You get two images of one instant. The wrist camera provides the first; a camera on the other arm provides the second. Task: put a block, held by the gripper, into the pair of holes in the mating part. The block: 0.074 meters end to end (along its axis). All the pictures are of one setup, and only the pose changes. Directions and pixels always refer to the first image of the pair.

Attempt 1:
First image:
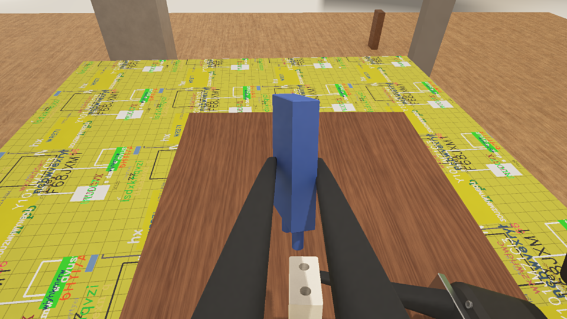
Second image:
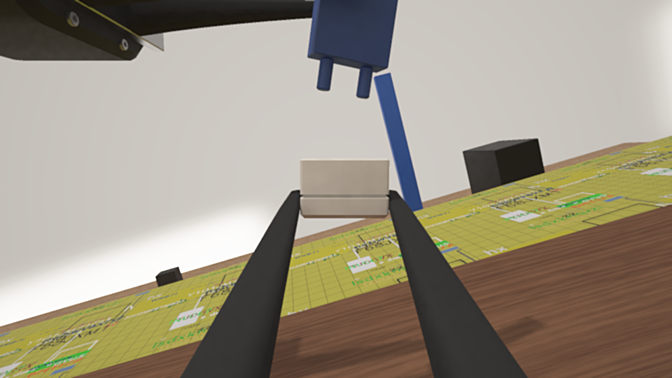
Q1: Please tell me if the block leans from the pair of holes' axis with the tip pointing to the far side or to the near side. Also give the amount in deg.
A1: Near side, 8°

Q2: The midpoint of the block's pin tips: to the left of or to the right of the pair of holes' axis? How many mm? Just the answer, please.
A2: Left, 7.7 mm

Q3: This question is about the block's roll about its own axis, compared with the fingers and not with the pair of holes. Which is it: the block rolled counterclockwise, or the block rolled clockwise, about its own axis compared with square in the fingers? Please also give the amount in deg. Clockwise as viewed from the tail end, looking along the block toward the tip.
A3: Counterclockwise, 18°

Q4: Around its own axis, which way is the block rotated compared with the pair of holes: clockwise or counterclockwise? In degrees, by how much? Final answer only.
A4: Counterclockwise, 18°

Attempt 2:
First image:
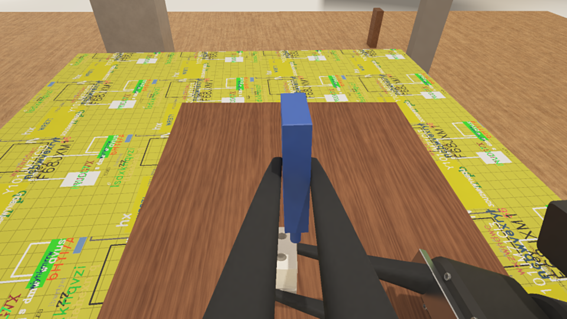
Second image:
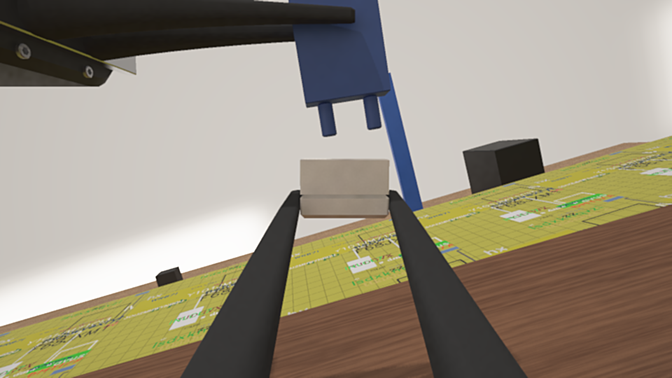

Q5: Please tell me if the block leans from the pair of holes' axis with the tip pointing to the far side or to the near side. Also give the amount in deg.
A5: Far side, 9°

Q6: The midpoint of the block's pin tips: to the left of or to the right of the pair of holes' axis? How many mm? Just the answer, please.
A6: Right, 7.3 mm

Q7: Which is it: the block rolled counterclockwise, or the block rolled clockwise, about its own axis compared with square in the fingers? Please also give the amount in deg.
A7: Counterclockwise, 3°

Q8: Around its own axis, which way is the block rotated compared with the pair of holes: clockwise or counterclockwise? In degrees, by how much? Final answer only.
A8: Counterclockwise, 3°

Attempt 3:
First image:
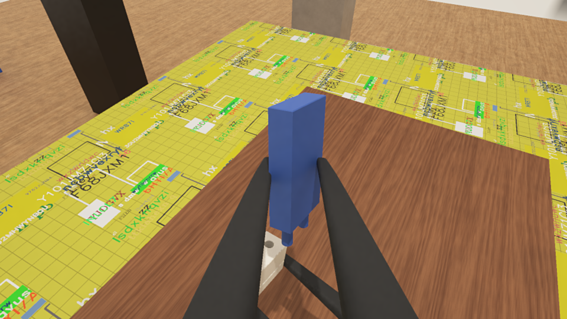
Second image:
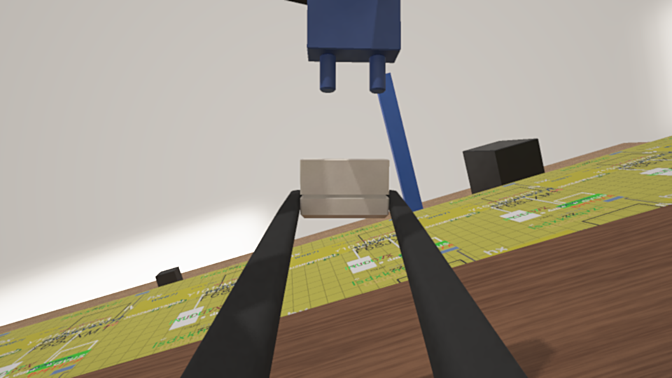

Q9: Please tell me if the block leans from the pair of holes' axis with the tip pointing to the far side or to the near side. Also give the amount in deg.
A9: Near side, 4°

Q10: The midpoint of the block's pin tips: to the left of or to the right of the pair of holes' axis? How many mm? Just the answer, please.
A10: Right, 17.9 mm

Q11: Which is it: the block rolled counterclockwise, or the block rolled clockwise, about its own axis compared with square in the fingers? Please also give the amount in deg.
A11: Clockwise, 29°

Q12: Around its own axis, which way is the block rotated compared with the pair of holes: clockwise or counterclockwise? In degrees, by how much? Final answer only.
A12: Counterclockwise, 2°
